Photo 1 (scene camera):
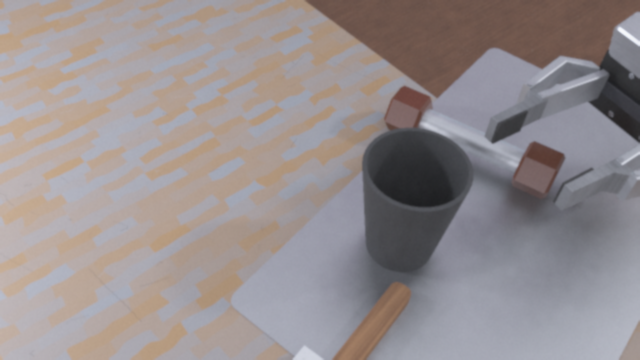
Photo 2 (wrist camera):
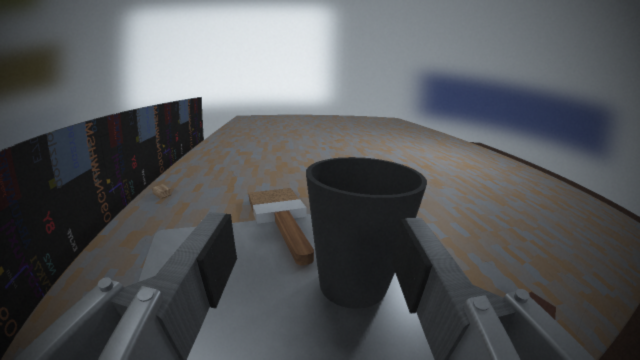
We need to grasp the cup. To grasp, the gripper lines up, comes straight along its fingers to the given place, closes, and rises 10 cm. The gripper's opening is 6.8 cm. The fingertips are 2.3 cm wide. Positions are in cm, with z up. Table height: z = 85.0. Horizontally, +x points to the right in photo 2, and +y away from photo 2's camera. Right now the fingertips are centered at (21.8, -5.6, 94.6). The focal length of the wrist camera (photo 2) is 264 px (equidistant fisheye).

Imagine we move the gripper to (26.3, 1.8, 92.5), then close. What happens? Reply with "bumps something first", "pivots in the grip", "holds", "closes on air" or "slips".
bumps something first

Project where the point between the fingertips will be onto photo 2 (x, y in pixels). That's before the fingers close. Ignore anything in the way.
(379, 208)

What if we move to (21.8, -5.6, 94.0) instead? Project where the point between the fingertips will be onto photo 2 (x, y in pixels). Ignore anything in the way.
(314, 253)

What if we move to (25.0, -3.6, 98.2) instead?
(390, 147)
